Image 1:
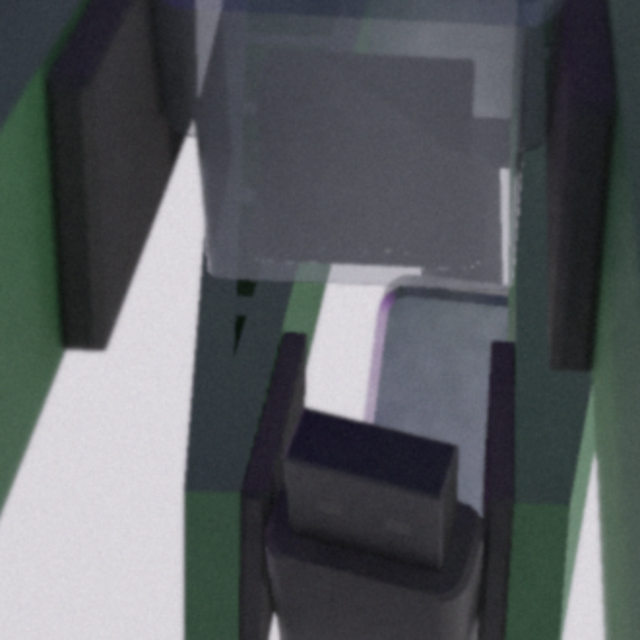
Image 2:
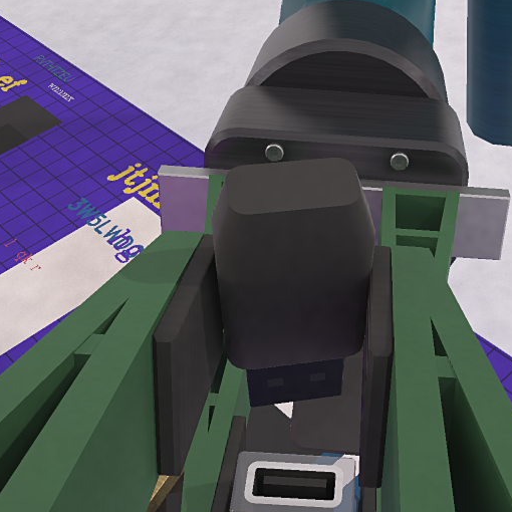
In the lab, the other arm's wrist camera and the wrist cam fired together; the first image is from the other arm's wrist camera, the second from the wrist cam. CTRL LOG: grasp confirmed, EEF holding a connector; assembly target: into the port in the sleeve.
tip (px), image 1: (371, 451)
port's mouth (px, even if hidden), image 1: (368, 220)
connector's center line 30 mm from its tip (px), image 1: (379, 626)
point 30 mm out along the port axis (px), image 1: (370, 492)
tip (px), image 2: (294, 387)
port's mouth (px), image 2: (294, 484)
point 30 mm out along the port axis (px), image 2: (293, 362)
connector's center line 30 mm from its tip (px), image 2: (293, 240)
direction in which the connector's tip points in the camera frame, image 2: [-0.08, 0.62, 0.78]
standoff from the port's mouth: 25 mm
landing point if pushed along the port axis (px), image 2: (295, 483)
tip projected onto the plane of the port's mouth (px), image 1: (370, 221)

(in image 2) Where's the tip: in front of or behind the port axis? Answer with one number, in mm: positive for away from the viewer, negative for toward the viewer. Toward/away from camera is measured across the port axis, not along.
0

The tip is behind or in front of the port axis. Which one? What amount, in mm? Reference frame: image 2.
0 mm

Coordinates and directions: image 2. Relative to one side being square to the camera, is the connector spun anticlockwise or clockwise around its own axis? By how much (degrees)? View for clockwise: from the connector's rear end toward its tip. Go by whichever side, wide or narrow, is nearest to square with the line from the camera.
anticlockwise, 8°

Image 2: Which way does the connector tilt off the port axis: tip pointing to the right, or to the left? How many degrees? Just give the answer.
0°

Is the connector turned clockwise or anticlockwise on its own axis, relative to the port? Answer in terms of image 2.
anticlockwise

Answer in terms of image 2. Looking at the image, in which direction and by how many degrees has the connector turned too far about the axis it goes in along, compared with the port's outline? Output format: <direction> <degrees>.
counterclockwise 13

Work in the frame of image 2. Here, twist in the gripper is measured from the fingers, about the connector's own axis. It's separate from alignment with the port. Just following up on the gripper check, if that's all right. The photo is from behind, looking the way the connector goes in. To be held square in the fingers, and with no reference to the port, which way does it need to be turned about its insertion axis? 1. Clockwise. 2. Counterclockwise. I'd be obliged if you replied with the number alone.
1

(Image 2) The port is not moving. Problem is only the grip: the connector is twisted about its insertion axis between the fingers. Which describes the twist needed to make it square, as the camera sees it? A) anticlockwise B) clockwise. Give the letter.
B

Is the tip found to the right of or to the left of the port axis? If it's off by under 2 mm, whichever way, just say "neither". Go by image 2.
neither

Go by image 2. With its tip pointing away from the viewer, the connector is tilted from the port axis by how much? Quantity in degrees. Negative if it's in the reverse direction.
6

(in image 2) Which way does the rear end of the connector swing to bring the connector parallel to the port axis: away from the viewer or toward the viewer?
away
